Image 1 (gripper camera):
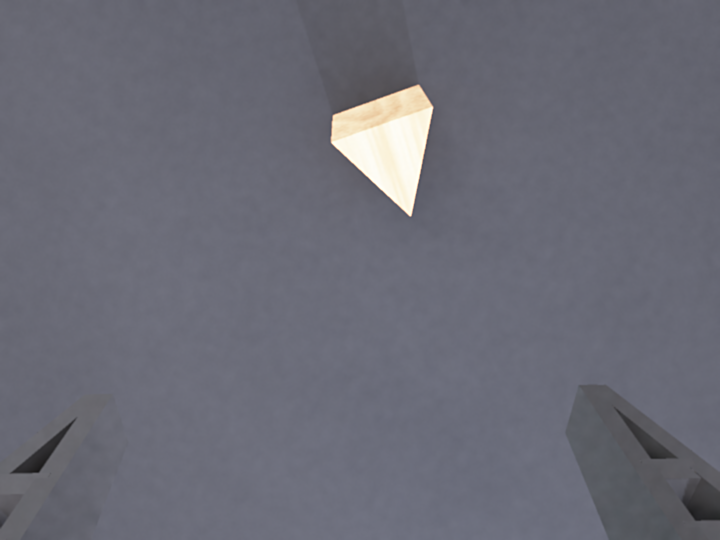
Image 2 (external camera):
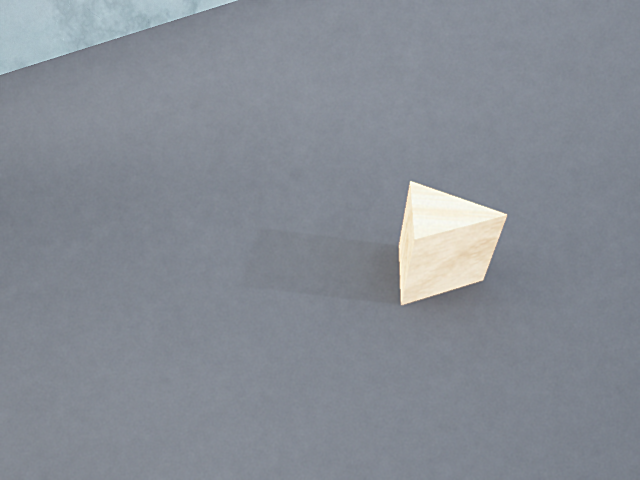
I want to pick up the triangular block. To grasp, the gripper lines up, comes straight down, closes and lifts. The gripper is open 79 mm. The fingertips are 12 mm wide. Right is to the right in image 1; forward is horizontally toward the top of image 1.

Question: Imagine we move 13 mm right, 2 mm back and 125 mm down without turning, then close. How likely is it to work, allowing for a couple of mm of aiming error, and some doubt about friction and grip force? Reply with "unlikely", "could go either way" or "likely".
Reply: could go either way

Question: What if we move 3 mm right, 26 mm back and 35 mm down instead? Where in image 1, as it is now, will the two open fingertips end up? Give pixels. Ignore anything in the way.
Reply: (208, 387) and (512, 381)

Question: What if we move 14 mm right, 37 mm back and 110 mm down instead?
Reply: (283, 273) and (483, 270)
